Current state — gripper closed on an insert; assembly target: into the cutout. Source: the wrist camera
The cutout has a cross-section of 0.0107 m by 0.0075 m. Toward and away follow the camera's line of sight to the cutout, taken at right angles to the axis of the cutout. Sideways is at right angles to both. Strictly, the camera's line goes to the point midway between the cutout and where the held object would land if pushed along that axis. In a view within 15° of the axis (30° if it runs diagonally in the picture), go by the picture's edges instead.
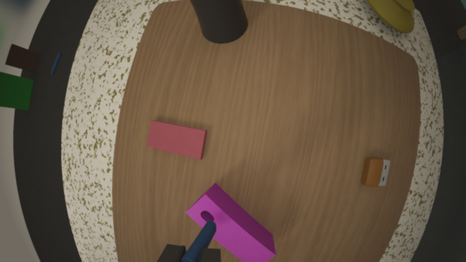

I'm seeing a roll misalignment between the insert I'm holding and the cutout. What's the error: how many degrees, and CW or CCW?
46° CW
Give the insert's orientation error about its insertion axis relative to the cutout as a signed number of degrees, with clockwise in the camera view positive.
46°
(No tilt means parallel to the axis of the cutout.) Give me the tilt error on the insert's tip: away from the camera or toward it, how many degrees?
Toward the camera, 2°
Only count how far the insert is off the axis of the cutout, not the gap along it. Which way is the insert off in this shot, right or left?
It's off to the right.
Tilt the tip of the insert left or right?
Left
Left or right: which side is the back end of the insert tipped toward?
Left
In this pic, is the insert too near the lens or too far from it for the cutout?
Too far
